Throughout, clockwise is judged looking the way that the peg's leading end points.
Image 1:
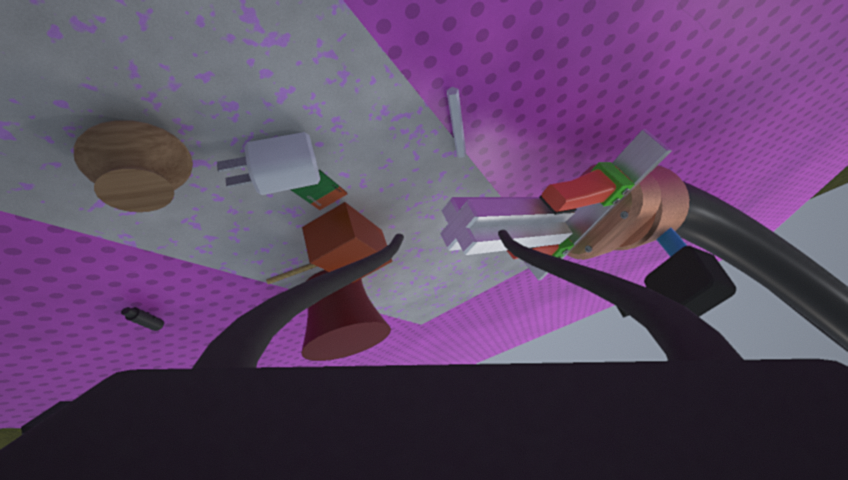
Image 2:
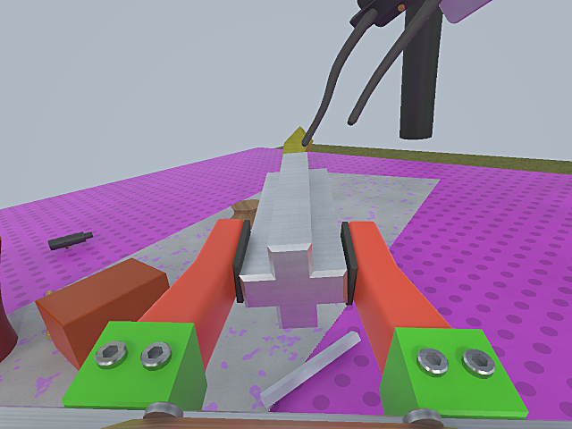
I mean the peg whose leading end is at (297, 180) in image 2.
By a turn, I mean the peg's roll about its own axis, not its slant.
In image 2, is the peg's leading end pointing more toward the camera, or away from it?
away
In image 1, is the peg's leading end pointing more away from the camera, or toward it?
toward
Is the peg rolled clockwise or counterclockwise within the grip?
counterclockwise
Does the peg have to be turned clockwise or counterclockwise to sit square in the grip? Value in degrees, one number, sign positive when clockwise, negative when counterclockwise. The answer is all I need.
+6
